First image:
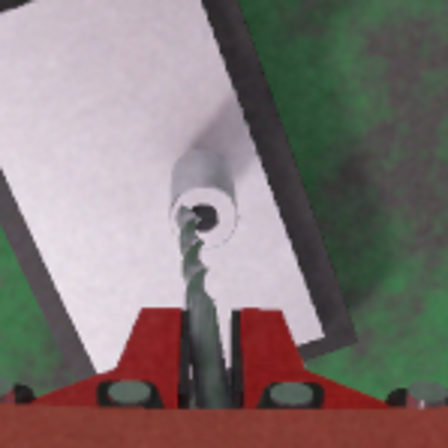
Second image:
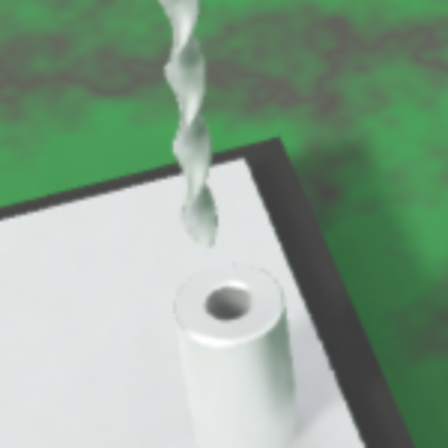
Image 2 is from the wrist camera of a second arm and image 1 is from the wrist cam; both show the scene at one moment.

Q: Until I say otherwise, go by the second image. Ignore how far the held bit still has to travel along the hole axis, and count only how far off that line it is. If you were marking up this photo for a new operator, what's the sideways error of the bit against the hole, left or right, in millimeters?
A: Left, 2 mm

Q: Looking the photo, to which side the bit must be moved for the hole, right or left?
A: Right

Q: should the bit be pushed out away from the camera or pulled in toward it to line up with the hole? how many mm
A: pulled in toward the camera, 4 mm

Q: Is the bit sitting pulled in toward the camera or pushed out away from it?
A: Pushed out away from the camera, 4 mm.

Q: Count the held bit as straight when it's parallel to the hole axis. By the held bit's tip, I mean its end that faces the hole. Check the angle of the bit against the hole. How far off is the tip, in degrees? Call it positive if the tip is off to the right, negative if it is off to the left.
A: -3°
